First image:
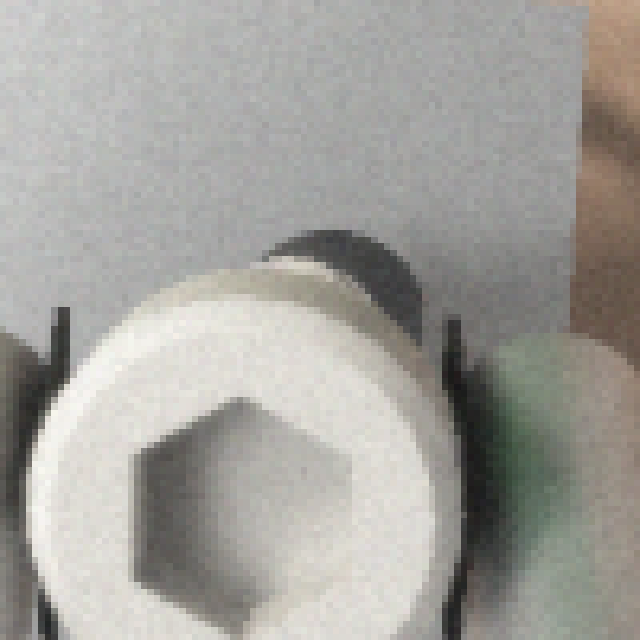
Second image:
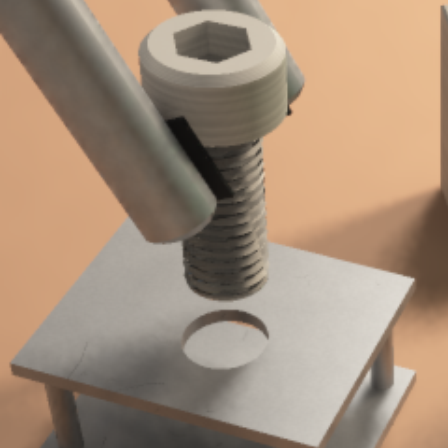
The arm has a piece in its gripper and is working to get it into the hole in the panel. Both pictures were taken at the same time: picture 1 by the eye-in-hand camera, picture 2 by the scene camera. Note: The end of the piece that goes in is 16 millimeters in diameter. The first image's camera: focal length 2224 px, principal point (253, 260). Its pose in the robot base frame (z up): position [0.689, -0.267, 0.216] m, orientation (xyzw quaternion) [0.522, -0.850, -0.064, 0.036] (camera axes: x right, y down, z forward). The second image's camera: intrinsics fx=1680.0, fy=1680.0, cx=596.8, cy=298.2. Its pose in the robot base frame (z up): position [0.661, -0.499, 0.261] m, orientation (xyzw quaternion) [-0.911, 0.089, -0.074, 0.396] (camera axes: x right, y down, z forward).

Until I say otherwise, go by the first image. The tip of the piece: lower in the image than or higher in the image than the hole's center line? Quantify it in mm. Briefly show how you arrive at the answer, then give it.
Leading end at (293, 353), hole at (331, 326)
Gap along the axis ≈ 13.2 mm
Pushed straight in, it lands at (291, 324)
Its miss has a component of 2.3 px toward the top of the picture
Scale that way ≈ 11.61 px/mm
Offset = 2.3 / 11.61 = 0.2 mm
Answer: Higher, 0.2 mm
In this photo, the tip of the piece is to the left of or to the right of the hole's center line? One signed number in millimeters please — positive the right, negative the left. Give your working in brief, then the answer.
Leading end at (293, 353), hole at (331, 326)
Gap along the axis ≈ 13.2 mm
Pushed straight in, it lands at (291, 324)
Its miss has a component of 39.4 px to the left
Scale that way ≈ 11.79 px/mm
Offset = 39.4 / 11.79 = 3.3 mm
Answer: -3.3
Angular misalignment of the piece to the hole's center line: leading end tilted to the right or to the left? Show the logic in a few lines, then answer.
Leading end at (293, 353)
50 mm back along its center line: (243, 513)
If it were straight, that would be at (304, 517)
The difference has a component of 61.0 px to the left
At about 17.62 px/mm, that's 61.0 / 17.62 = 3.5 mm
Its rear end leans asin(3.5 / 50) = 4° that way, so its leading end points to the right
Answer: Right
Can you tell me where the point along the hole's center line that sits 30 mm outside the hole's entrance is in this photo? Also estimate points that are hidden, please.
(343, 400)
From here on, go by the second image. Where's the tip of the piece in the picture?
(227, 277)
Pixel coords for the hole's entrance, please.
(225, 338)
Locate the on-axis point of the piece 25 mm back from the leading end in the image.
(220, 169)
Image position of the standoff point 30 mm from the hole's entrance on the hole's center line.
(211, 220)
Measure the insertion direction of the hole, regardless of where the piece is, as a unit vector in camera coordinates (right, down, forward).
[-0.07, 0.73, 0.68]
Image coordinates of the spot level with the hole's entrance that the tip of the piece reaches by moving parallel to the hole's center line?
(232, 327)
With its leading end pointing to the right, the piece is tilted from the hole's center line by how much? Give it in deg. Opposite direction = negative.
-2
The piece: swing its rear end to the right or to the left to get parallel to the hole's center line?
Left
